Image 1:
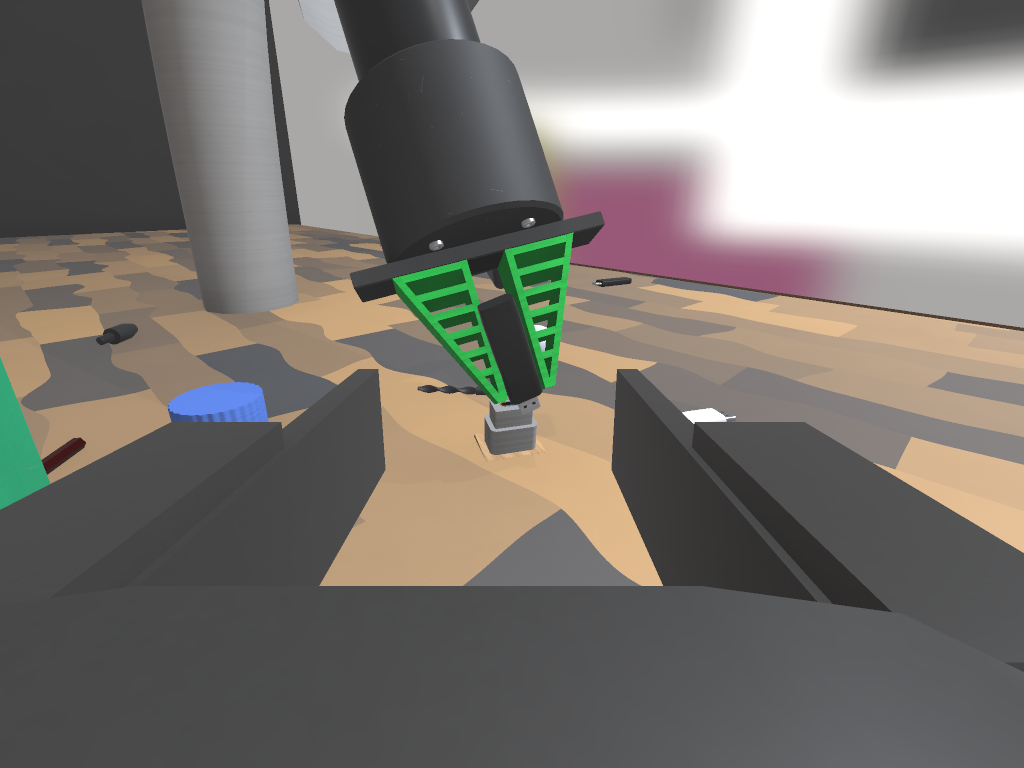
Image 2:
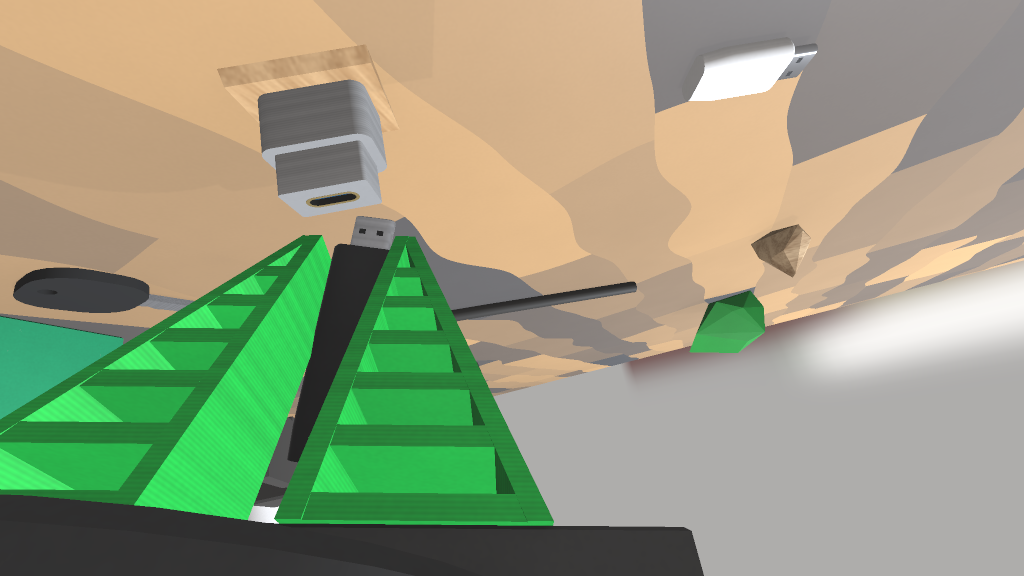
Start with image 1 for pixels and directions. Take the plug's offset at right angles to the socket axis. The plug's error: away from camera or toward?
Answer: Toward the camera.
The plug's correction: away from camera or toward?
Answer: Away from the camera.
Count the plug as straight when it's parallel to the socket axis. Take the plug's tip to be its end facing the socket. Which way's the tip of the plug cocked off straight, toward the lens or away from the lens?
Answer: Away
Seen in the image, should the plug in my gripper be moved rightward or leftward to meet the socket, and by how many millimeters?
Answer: Leftward, 7.9 mm
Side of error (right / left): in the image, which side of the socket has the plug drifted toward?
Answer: Right
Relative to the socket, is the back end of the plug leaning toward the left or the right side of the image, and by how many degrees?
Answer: Toward the left side, 18 degrees
